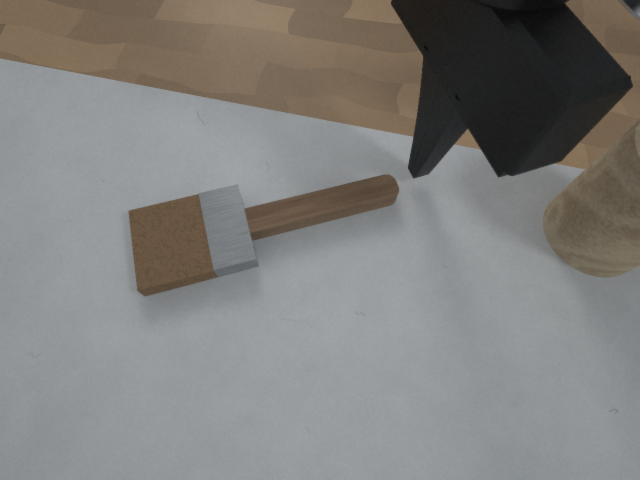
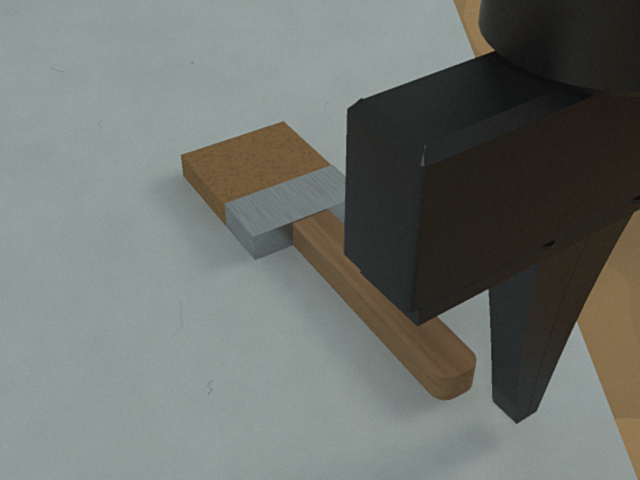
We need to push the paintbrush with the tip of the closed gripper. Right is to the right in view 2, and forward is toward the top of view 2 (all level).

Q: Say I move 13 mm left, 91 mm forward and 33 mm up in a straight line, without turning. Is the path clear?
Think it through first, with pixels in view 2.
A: Path of the gripper's tip: (513, 408) to (453, 172)
Height above the table: 8 mm to 41 mm
Nothing is in the way.
Answer: Yes
